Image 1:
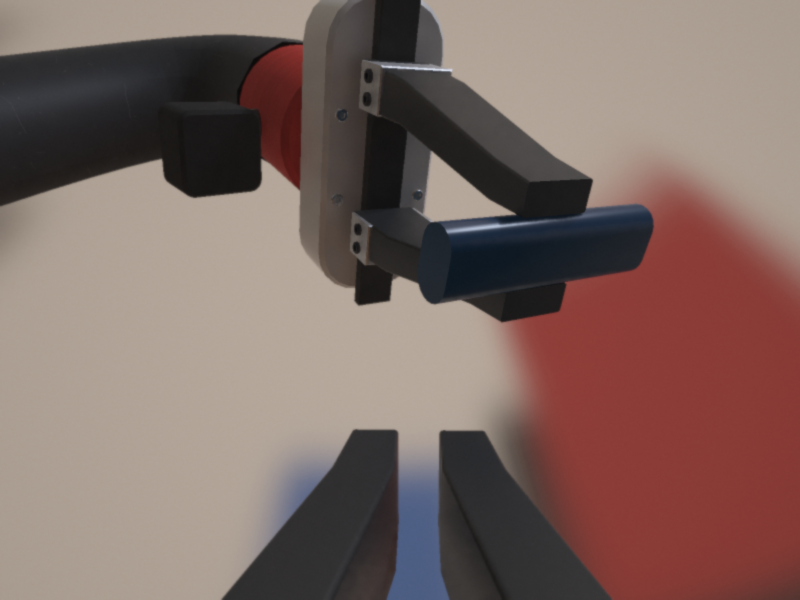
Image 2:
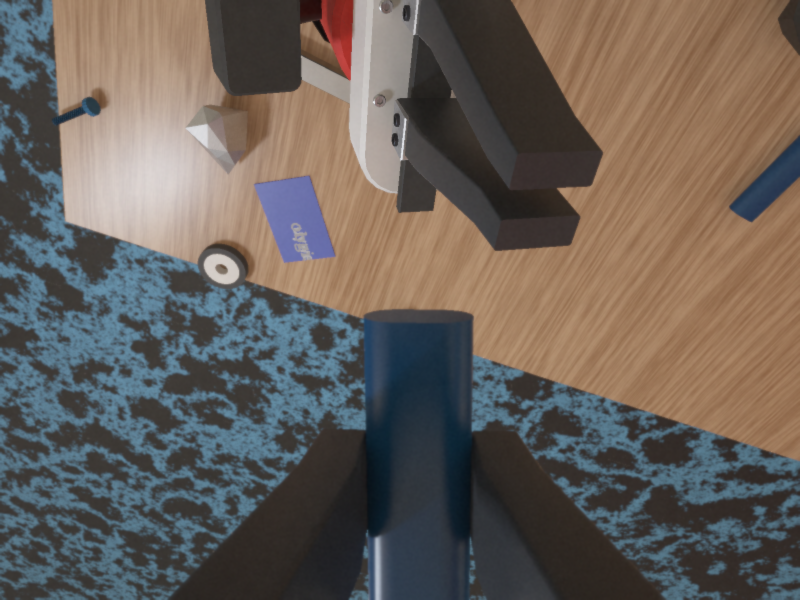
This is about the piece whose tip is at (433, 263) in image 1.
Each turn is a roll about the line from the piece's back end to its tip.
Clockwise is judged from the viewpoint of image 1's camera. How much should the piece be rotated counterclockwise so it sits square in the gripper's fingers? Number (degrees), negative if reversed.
+3

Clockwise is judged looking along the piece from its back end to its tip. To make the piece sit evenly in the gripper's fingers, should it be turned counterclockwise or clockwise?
clockwise

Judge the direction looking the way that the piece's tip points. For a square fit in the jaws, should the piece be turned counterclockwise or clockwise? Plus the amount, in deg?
clockwise, 3 degrees
